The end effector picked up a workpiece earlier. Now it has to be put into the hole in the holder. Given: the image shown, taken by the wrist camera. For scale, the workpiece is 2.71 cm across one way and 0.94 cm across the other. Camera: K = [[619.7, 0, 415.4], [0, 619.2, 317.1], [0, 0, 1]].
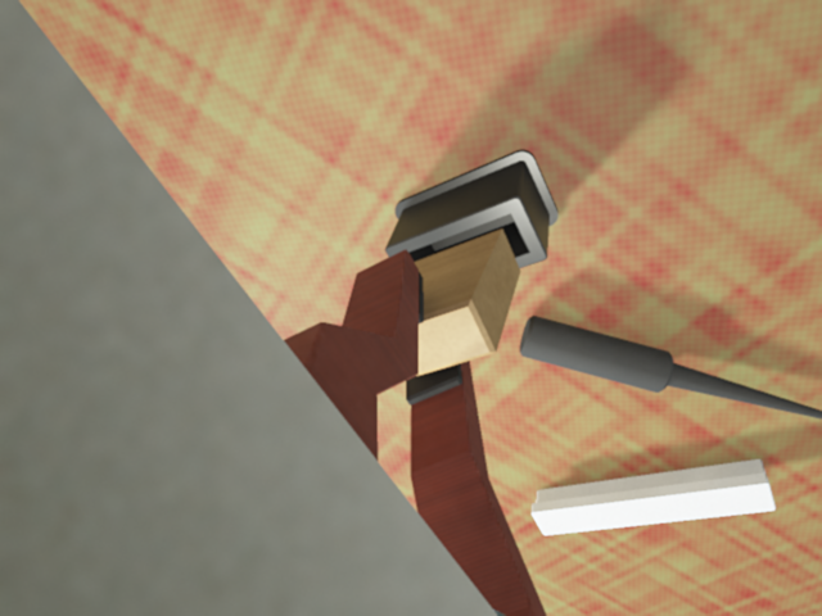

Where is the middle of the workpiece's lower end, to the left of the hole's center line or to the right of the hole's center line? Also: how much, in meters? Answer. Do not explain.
left, 0.002 m
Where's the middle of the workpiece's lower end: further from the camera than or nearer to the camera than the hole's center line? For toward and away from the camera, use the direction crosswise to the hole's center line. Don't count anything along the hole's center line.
nearer
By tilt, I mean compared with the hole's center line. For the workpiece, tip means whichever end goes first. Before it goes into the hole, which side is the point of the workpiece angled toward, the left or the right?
It's angled toward the right.
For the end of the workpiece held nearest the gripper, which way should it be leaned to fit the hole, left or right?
right
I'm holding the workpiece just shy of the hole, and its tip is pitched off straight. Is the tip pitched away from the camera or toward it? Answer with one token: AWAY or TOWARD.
AWAY
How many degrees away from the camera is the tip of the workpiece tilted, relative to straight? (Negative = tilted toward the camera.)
9.5°
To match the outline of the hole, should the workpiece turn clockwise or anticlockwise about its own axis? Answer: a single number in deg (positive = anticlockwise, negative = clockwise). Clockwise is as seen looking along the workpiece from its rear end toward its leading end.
0.0
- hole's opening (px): (463, 254)
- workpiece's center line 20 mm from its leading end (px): (426, 313)
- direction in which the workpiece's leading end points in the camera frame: [0.26, -0.44, 0.86]
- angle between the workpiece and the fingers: 15.6°
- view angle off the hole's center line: 32.1°
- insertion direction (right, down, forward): [0.20, -0.60, 0.78]
